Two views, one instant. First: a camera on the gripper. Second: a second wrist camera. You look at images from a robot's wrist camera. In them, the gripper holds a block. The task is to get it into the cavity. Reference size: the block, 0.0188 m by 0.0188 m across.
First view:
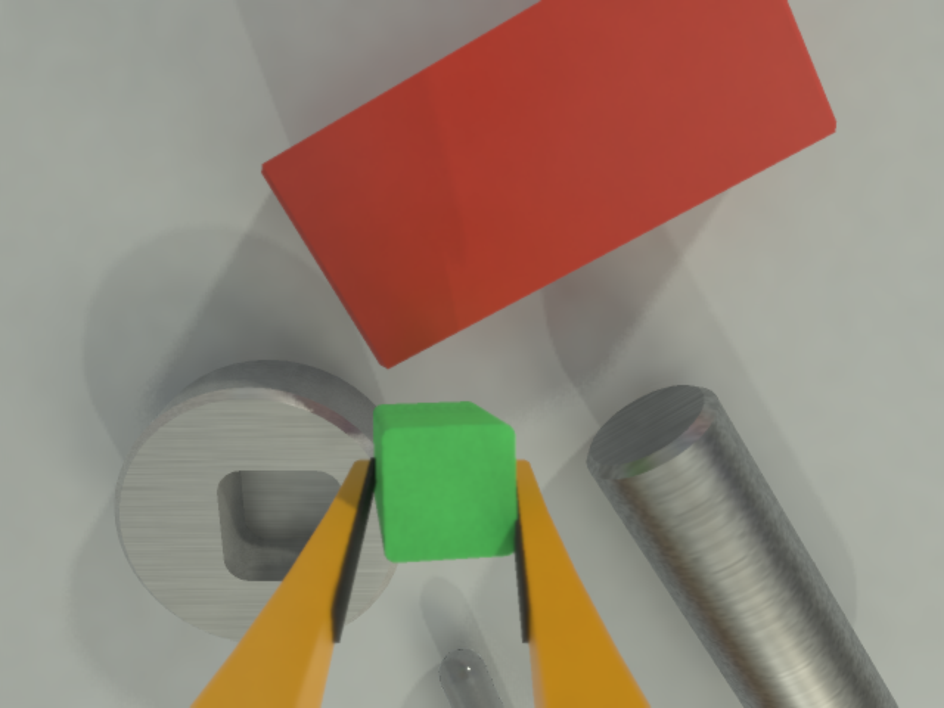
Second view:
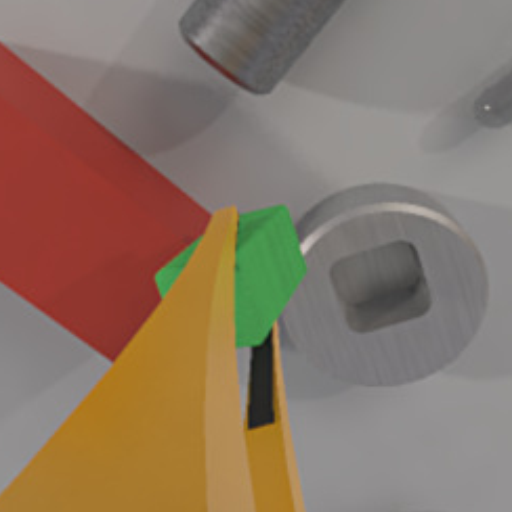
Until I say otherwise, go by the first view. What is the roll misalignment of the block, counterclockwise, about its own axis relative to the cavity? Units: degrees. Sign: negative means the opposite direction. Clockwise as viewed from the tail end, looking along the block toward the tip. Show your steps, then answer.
Across its tip, its midline runs from (373, 457) to (478, 452)
Matched to the cavity, that would run from (373, 457) to (478, 452)
So it's rolled about 0°
Answer: 0
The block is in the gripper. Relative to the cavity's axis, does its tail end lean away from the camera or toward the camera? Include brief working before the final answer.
Tip at (426, 454)
30 mm back along its center line: (446, 486)
If it were straight, that would be at (416, 541)
The difference has a component of 56.3 px toward the camera
At about 6.17 px/mm, that's 56.3 / 6.17 = 9.1 mm
Its tail end leans asin(9.1 / 30) = 18° that way, so its tip points away from the camera
Answer: toward
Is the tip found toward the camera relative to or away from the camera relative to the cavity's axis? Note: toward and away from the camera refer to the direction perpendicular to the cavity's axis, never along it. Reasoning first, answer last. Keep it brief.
The first view: tip at (426, 454), cavity at (282, 527)
The second view: tip at (263, 246), cavity at (381, 288)
Let g be the gap along the axis, d the offset away from the first view's camera, and s the offset to the right in the first view
s ≈ 22.7 mm
In the first view it looks -20.5 mm out along the axis: 0.52 g + 0.85 d - 0.1 s = -20.5
In the second view it looks -23.9 mm across the axis (right is positive): 0.95 d + 0.32 s = -23.9
Solving: g = 18.6 mm, d = -32.8 mm
Answer: toward
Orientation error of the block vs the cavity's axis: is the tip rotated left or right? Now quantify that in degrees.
3° left
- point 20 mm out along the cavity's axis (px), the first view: (260, 581)
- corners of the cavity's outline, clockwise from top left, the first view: (214, 470), (341, 470), (347, 581), (225, 581)
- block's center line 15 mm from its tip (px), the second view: (242, 269)
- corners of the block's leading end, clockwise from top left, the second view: (218, 219), (286, 202), (309, 274), (241, 286)
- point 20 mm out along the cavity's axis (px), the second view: (394, 325)
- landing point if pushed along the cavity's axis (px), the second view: (263, 219)
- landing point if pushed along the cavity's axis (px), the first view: (431, 416)
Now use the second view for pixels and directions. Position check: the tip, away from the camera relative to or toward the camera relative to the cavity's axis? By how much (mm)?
27.9 mm toward
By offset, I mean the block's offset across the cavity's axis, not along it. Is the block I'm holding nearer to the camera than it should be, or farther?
It's nearer than it should be.
